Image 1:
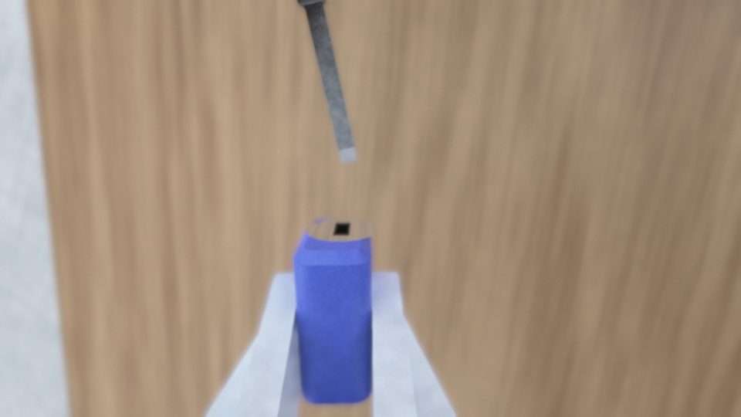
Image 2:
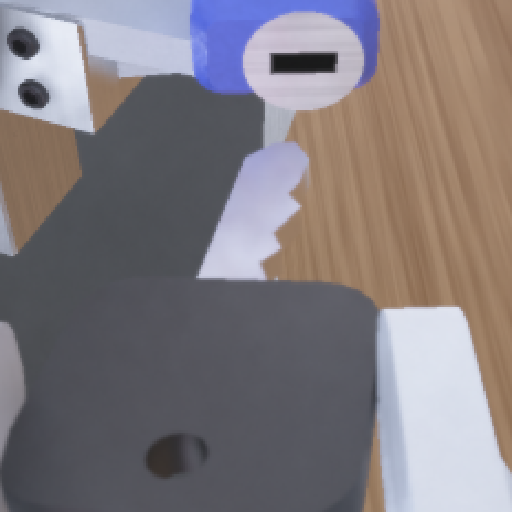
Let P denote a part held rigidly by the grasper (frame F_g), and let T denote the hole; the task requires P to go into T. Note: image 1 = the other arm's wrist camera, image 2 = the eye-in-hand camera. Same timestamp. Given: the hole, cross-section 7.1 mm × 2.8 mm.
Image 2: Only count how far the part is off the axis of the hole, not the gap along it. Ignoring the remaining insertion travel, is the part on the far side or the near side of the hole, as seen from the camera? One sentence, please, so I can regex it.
It is on the far side.

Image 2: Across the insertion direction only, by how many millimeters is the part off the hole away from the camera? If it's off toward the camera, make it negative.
+2 mm

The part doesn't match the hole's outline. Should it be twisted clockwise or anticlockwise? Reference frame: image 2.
clockwise

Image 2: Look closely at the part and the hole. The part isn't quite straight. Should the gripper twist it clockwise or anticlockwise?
clockwise

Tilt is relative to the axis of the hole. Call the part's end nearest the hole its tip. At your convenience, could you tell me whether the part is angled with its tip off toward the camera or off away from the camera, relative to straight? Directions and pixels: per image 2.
Away

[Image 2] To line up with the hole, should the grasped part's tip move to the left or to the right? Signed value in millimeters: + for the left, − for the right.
-2

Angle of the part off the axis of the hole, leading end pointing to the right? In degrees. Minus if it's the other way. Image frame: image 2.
10

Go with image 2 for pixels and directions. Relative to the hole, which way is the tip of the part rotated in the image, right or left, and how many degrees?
Right, 10 degrees

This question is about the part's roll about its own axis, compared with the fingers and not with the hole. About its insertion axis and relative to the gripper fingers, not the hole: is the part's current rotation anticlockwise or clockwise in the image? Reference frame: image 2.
anticlockwise

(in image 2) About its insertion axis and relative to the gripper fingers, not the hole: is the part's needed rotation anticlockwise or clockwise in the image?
clockwise

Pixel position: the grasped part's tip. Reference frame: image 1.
(349, 159)

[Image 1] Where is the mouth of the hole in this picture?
(342, 229)

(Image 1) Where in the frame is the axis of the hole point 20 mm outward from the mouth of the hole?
(339, 113)

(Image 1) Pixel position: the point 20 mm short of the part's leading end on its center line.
(319, 27)

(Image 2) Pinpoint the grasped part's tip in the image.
(286, 153)

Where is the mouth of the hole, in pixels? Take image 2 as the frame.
(303, 62)

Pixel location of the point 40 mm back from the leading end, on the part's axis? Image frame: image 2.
(186, 456)

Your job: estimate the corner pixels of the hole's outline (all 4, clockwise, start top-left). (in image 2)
(269, 52), (337, 51), (336, 72), (270, 74)

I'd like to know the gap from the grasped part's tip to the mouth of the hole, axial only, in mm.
13 mm

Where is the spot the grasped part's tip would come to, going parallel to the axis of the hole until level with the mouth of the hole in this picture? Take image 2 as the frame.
(283, 75)

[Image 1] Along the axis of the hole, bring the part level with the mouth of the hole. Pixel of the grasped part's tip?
(350, 233)

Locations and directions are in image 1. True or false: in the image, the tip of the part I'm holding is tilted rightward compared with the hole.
True
